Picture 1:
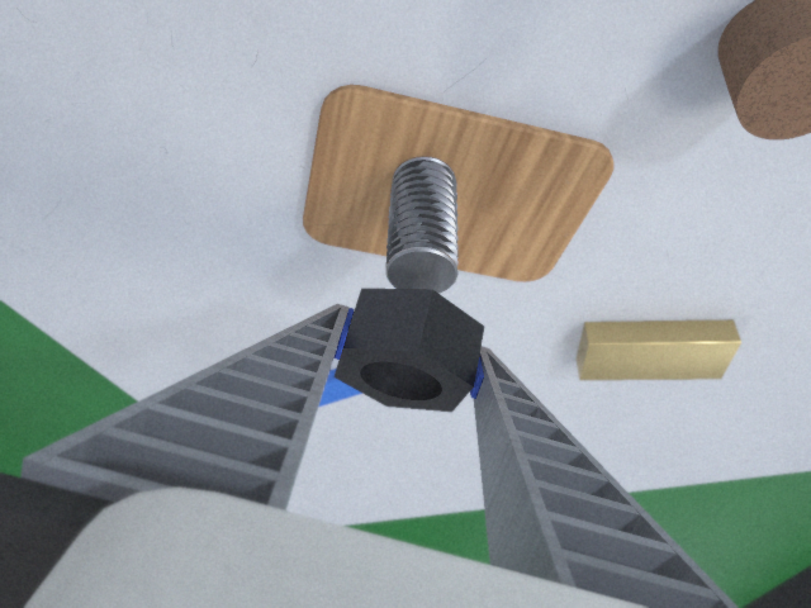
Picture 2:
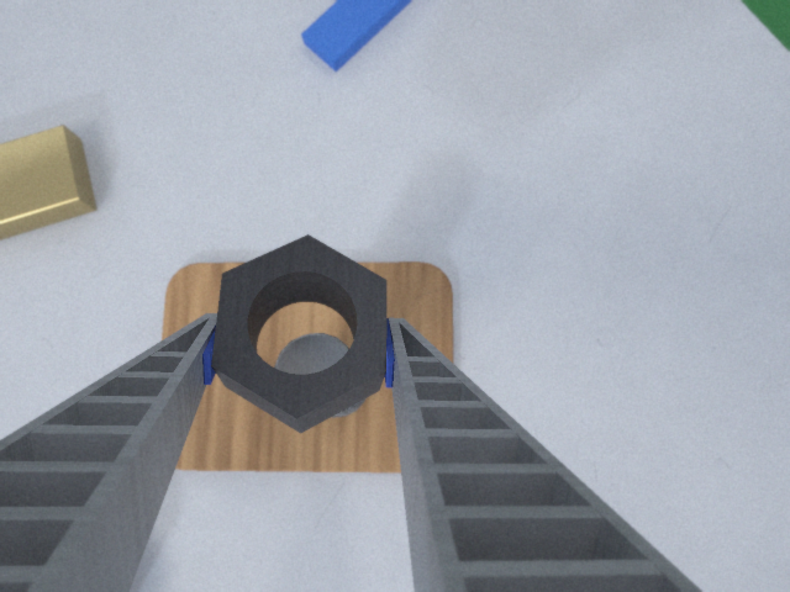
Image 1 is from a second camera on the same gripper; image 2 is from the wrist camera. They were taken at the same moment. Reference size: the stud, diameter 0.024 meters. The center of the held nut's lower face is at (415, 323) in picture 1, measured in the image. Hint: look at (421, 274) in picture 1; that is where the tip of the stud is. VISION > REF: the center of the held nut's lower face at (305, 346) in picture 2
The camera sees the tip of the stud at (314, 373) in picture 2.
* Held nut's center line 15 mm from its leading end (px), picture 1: (404, 365)
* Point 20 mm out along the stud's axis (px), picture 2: (300, 367)
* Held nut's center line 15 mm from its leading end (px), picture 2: (303, 328)
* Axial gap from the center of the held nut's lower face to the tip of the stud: 15 mm
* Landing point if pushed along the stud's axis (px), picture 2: (316, 353)
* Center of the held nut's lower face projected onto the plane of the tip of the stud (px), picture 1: (416, 286)
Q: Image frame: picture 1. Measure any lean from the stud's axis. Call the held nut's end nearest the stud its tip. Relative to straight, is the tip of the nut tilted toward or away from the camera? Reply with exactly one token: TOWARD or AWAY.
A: TOWARD
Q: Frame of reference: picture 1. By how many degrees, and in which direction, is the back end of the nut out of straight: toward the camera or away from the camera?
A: 8°, away from the camera
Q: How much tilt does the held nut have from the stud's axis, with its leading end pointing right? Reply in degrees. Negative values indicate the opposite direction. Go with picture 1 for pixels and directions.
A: +10
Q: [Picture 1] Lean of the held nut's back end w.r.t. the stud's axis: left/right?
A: Left
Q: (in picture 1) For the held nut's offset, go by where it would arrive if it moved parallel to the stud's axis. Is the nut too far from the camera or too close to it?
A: Too far from the camera, by 6 mm.
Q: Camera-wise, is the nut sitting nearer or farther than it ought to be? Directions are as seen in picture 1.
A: farther
